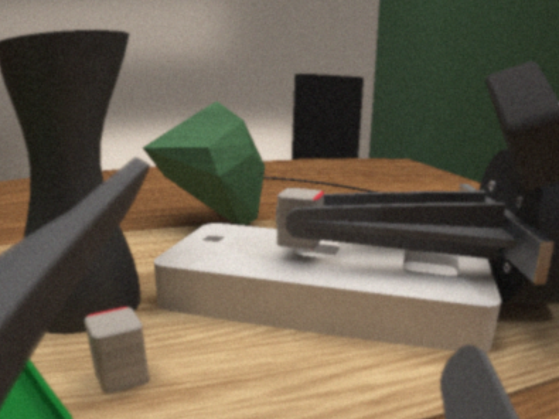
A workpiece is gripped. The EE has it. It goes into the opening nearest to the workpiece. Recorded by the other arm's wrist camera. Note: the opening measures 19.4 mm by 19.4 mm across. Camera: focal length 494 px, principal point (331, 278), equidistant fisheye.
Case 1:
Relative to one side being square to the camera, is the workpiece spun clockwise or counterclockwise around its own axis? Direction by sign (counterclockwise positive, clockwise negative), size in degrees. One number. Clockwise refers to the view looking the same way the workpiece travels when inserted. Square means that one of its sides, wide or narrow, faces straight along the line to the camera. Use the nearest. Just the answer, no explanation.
-14.0

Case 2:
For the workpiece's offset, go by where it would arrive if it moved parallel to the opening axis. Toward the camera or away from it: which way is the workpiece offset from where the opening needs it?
Toward

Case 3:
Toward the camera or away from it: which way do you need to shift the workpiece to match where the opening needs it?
Away

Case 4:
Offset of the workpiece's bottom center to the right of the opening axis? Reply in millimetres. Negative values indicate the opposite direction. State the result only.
-9.1

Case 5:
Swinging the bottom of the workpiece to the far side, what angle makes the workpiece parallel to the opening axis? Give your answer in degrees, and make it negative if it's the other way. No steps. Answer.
0.0

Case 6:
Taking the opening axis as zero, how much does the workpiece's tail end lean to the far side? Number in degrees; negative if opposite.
0.0

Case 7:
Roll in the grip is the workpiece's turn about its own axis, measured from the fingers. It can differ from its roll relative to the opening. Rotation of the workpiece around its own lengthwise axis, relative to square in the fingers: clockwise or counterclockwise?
Clockwise

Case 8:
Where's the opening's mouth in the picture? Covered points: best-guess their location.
(318, 249)

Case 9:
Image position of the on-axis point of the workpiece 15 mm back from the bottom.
(300, 211)

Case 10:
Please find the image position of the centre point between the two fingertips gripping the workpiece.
(286, 215)

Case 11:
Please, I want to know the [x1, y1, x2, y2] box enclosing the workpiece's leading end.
[276, 235, 321, 250]

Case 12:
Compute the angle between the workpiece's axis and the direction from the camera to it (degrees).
71.5

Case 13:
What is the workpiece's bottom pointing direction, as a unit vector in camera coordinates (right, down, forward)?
[-0.06, 0.92, 0.38]

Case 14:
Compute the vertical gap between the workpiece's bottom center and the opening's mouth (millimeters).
7.3

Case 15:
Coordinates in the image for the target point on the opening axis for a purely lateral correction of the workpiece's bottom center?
(318, 235)

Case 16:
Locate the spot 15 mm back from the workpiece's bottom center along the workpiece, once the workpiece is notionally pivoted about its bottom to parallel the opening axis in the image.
(300, 211)
